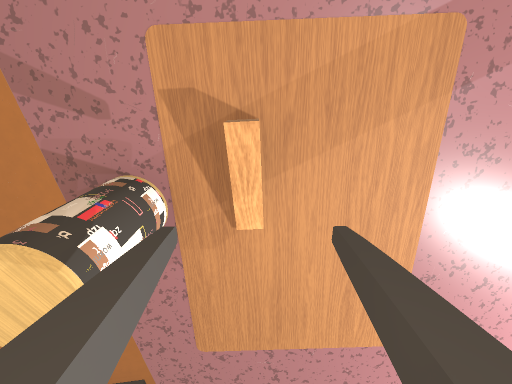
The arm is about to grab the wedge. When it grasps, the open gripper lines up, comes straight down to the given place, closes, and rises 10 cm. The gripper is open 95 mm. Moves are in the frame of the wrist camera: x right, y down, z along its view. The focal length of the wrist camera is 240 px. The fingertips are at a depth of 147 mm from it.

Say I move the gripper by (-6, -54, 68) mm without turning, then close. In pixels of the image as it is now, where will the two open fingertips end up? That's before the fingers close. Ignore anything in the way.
(195, 159) and (301, 159)

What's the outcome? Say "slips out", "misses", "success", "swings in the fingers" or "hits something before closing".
success

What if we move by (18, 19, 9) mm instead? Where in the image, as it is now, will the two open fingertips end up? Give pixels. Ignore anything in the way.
(209, 259) and (356, 259)

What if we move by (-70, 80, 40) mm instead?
(104, 327) and (226, 326)

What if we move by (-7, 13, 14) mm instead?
(174, 248) and (316, 248)

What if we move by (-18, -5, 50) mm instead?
(175, 217) and (291, 217)

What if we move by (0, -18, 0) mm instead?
(177, 204) and (332, 204)

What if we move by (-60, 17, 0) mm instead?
(77, 260) and (233, 260)

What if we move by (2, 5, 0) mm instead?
(179, 241) and (335, 241)

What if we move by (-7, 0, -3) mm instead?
(164, 234) and (322, 234)
